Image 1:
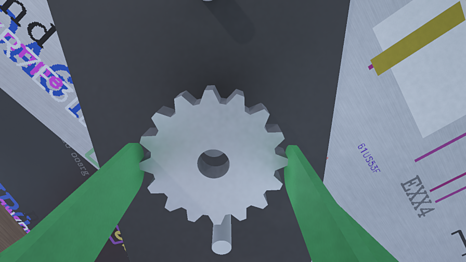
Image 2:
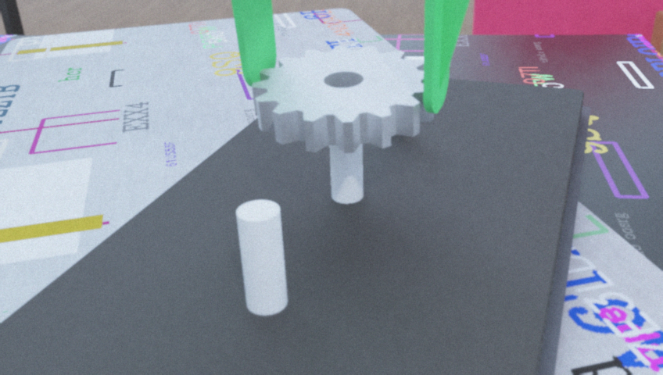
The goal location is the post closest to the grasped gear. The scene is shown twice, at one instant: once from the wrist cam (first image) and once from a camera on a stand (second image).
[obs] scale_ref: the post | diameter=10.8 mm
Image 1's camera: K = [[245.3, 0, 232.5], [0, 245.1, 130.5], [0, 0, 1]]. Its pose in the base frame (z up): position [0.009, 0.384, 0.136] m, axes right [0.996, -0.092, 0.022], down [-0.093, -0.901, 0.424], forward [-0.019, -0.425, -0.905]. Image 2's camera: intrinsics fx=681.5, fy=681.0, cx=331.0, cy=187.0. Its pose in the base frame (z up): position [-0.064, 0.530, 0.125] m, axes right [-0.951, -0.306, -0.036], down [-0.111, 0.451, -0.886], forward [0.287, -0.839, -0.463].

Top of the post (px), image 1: (213, 146)
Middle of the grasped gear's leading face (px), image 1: (215, 153)
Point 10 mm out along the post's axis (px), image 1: (212, 158)
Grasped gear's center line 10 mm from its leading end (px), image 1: (213, 164)
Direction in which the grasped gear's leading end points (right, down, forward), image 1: [0.00, -0.34, 0.94]
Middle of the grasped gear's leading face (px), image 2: (345, 108)
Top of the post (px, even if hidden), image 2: (345, 118)
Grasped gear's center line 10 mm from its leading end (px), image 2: (343, 80)
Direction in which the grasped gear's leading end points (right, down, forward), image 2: [0.05, 0.84, 0.54]
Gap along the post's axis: 3 mm
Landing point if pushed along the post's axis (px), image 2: (345, 116)
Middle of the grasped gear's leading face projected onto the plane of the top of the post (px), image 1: (215, 149)

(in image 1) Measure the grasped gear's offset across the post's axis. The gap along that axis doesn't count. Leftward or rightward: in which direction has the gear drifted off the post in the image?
Rightward

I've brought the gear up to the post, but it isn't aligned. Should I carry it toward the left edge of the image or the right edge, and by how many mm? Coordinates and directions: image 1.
The left edge, 1 mm

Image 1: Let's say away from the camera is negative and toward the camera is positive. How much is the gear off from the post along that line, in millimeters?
-2 mm

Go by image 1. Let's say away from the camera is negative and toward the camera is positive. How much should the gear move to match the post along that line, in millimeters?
+2 mm

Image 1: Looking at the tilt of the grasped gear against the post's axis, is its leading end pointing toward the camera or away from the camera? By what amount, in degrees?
Away, 5°

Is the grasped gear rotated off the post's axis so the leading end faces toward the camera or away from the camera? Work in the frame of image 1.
Away

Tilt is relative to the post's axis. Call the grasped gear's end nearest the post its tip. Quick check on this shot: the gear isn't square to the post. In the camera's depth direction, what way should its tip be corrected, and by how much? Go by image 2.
Toward the camera, 5°

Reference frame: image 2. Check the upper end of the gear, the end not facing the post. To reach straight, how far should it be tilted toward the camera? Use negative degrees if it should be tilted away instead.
-5°
